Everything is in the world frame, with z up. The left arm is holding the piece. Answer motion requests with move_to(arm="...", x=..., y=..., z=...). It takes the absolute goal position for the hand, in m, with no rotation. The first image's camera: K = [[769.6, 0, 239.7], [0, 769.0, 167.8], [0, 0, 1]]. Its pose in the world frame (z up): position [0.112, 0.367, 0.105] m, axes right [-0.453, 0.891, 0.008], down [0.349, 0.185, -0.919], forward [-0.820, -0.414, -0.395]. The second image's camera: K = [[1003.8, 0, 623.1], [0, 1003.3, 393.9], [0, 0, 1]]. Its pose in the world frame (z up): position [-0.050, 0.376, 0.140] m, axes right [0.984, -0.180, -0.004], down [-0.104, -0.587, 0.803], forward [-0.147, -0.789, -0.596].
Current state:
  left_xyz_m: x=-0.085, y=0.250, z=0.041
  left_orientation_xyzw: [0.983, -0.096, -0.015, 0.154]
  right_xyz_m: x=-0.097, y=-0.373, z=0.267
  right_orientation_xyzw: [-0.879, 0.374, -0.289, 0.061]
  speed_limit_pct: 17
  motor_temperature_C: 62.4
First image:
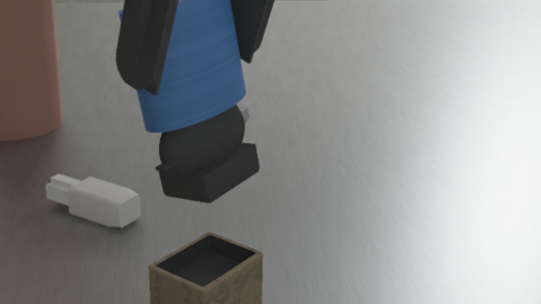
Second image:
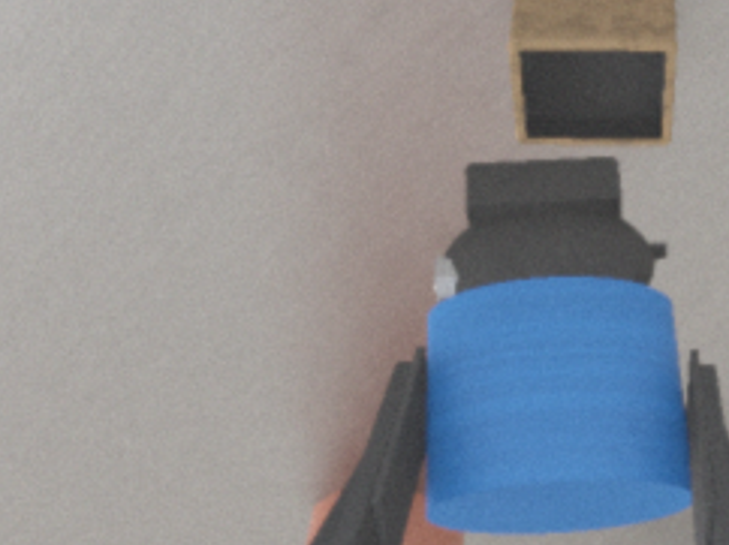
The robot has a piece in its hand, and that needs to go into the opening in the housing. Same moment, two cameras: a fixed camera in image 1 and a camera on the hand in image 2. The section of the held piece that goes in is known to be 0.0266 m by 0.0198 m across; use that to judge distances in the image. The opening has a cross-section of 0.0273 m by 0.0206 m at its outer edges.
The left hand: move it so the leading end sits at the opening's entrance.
move_to(arm="left", x=-0.076, y=0.253, z=0.018)
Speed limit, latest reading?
17%
